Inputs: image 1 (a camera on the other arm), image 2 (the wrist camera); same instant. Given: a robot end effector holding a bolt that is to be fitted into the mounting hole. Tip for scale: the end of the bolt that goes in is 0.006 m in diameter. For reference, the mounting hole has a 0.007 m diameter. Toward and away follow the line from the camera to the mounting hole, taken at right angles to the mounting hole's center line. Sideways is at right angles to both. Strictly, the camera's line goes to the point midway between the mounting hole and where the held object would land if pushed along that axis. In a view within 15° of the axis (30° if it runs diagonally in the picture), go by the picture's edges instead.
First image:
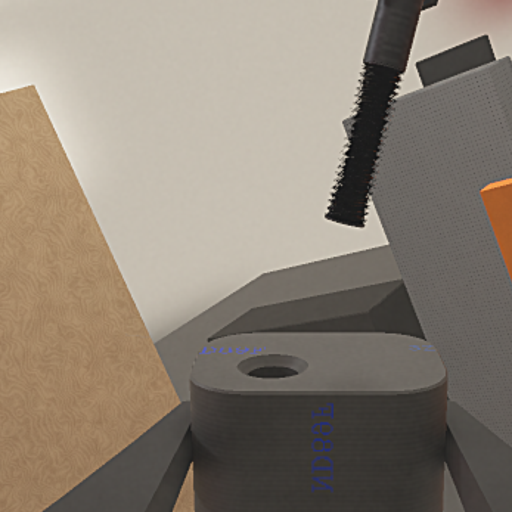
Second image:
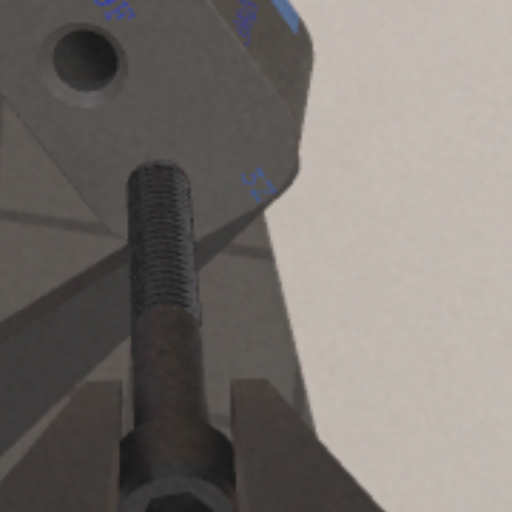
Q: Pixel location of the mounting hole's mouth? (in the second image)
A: [82, 65]
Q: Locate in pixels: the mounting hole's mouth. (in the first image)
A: [272, 365]
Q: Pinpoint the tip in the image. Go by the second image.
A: [158, 183]
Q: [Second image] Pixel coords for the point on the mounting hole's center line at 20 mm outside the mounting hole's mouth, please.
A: [40, 143]
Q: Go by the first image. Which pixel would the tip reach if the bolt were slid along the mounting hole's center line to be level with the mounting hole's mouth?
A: [343, 351]
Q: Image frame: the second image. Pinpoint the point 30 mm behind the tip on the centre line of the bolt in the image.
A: [170, 408]
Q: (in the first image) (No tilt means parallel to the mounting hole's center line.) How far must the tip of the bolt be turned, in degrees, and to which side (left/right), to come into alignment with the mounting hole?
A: 14 degrees, right
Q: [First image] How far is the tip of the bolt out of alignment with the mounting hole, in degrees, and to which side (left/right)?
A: 14 degrees, left
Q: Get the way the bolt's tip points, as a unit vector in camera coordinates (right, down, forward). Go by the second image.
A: [-0.04, -0.54, 0.84]
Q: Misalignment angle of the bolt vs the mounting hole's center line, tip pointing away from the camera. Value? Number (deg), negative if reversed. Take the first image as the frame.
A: -3
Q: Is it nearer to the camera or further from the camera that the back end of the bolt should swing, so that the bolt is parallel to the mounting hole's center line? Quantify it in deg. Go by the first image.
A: Nearer, 3°
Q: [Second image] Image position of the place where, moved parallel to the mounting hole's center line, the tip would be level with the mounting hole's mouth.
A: [184, 108]
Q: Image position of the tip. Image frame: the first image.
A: [344, 222]
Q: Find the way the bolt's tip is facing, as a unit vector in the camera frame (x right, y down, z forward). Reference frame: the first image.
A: [-0.24, 0.96, 0.17]
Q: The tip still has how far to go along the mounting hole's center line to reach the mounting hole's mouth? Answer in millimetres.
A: 18.4 mm
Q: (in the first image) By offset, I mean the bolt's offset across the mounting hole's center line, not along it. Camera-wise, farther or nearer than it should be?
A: Farther
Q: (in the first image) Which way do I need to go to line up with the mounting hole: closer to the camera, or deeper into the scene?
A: Closer to the camera.
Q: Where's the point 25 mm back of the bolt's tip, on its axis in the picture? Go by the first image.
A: [391, 38]
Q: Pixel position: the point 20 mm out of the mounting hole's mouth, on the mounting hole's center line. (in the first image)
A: [270, 218]
